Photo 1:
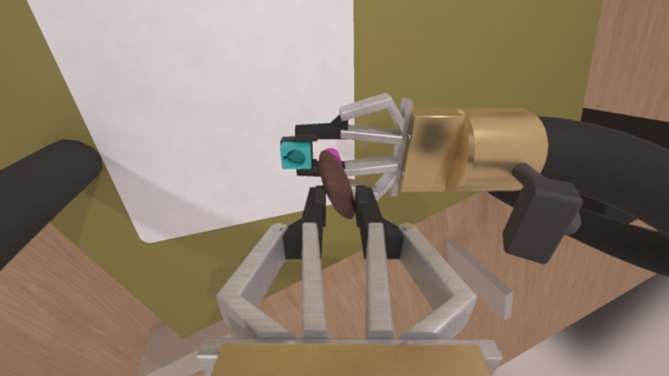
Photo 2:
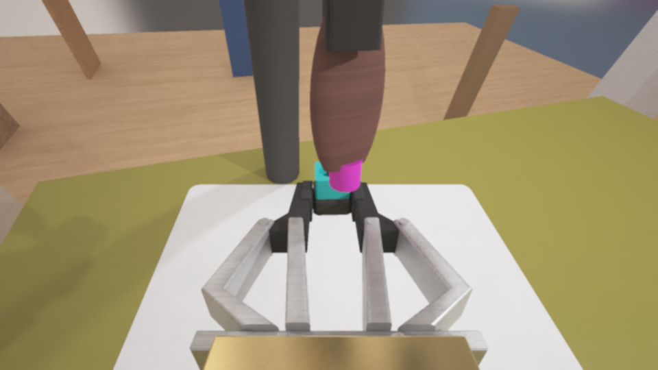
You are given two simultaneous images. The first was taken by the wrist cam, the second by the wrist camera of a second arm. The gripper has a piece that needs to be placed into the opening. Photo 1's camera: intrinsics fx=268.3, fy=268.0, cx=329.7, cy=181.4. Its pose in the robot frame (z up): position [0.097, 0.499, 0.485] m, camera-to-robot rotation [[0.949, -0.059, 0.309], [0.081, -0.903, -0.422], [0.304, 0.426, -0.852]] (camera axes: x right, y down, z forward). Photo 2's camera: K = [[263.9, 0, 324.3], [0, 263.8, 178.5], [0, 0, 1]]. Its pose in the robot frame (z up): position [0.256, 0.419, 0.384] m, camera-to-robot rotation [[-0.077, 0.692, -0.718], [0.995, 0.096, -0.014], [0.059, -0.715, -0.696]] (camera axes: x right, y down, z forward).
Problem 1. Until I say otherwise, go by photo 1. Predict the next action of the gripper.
Swing the piece's back end 4 deg to the left, pivoting on its tip. Roll it 32 deg clockwise, as seen from its back end. Move the piece 27.8 mm to the left and 6.8 mm further from the camera. Then push it straight in.
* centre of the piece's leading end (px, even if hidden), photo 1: (330, 156)
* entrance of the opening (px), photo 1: (295, 158)
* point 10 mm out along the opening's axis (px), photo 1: (294, 163)
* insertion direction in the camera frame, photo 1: [-0.04, -0.50, 0.87]
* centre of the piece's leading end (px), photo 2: (344, 183)
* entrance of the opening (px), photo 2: (331, 170)
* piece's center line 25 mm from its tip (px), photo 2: (346, 135)
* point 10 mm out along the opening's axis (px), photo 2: (331, 154)
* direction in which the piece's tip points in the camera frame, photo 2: [0.00, 0.84, 0.54]
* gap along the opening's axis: 7.0 mm
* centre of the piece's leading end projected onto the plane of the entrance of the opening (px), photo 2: (343, 196)
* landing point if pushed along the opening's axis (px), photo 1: (329, 152)
